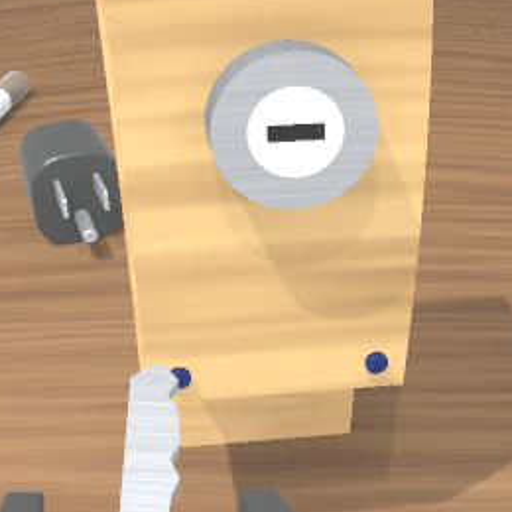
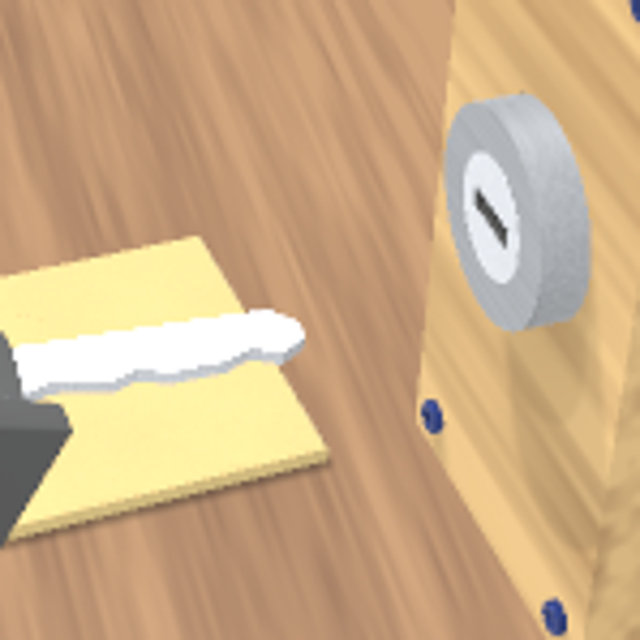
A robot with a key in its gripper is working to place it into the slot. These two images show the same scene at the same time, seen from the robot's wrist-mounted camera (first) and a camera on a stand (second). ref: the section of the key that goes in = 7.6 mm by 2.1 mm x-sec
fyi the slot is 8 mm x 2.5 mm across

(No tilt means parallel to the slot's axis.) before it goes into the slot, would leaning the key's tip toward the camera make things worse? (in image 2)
yes
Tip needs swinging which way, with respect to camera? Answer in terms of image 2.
Away from the camera.
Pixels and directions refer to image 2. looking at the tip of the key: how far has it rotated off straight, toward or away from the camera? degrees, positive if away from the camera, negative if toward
-4°
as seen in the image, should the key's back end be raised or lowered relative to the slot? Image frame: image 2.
it should be lowered.
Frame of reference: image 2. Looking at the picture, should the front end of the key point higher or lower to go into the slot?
higher
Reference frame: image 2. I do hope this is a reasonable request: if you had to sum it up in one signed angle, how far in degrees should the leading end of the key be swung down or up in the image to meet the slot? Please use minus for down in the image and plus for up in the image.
+3°
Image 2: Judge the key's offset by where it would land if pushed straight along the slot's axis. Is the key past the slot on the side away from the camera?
Yes
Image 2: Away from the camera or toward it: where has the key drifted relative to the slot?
Away from it
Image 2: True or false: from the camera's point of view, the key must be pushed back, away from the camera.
False
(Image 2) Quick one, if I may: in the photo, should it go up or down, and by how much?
Up, 8 mm
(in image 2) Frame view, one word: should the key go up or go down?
up
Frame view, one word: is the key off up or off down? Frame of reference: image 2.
down
